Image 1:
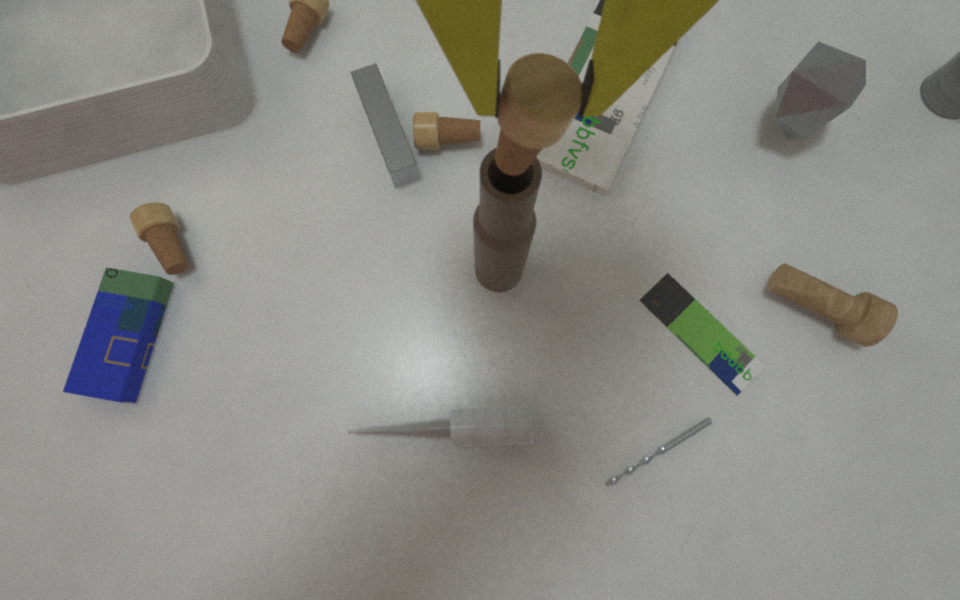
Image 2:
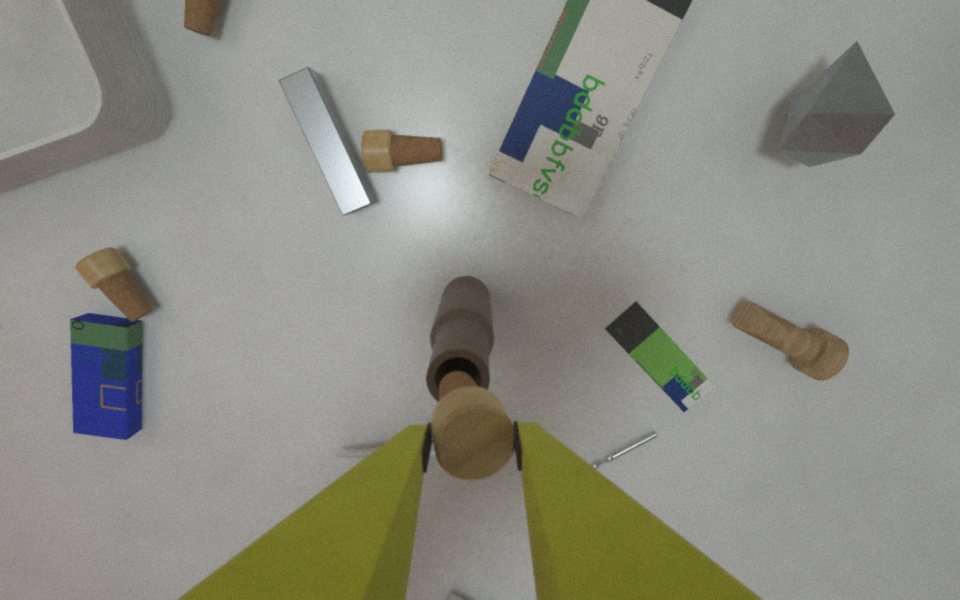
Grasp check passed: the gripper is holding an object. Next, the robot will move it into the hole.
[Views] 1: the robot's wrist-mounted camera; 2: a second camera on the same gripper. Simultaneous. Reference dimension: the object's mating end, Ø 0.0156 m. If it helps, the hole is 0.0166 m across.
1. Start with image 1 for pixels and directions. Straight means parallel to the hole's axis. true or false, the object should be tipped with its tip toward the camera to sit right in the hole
false
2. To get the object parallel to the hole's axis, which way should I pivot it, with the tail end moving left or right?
left
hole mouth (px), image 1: [510, 172]
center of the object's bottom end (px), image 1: [512, 159]
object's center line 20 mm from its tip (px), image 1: [527, 126]
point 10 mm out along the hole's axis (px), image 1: [512, 159]
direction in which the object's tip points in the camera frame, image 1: [-0.17, 0.23, 0.96]
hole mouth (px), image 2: [458, 379]
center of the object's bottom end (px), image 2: [456, 388]
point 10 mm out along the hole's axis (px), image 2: [456, 390]
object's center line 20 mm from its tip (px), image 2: [465, 413]
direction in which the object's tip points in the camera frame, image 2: [-0.17, -0.20, 0.96]
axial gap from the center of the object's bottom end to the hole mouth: 9 mm
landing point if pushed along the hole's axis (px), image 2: [457, 378]
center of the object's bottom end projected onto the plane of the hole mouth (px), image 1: [510, 171]
